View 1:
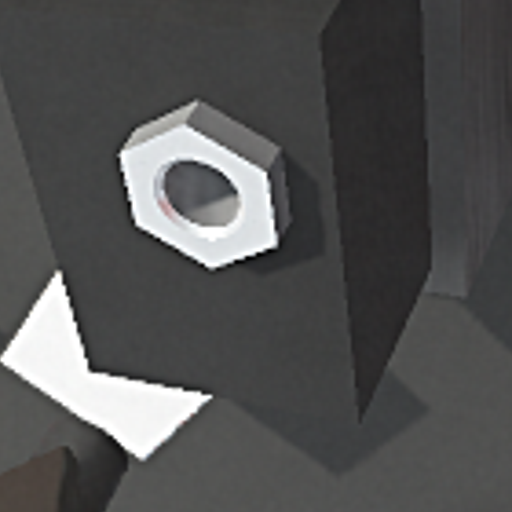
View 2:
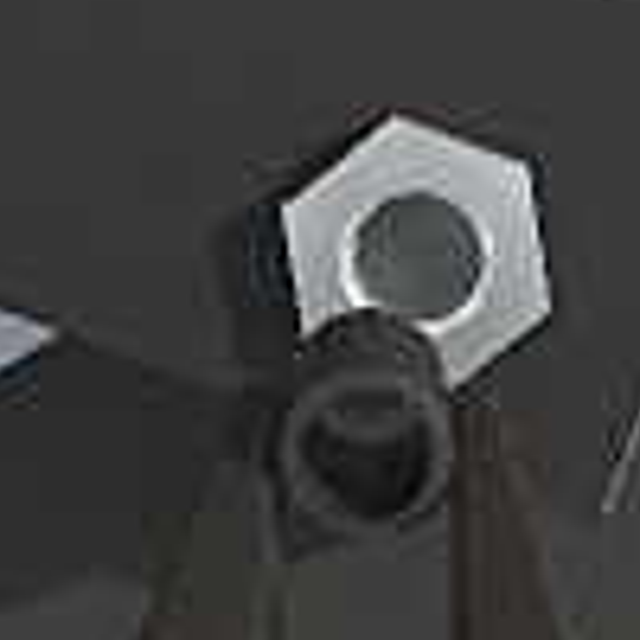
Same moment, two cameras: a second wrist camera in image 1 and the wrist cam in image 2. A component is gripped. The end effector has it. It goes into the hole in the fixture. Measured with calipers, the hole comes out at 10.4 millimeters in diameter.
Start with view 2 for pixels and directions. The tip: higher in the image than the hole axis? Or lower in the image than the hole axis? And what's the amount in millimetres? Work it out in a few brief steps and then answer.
Tip at [368, 385], hole at [416, 260]
Gap along the axis ≈ 39.7 mm
Pushed straight in, it lands at [383, 293]
Its miss has a component of 32.7 px toward the bottom of the picture
Scale that way ≈ 12.72 px/mm
Offset = 32.7 / 12.72 = 2.6 mm
So: 2.6 mm lower

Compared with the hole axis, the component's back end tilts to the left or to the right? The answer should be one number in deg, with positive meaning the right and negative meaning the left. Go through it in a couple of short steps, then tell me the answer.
Tip at [368, 385]
20 mm back along its center line: [365, 456]
If it were straight, that would be at [357, 449]
The difference has a component of 7.1 px to the right
At about 17.89 px/mm, that's 7.1 / 17.89 = 0.4 mm
Its back end leans asin(0.4 / 20) = 1° that way, so its tip points to the left
So: 1
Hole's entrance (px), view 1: [198, 199]
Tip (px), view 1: [87, 449]
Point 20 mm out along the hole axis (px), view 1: [131, 311]
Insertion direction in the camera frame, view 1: [0.42, -0.76, 0.50]
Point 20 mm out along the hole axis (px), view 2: [413, 298]
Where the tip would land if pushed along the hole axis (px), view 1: [224, 213]
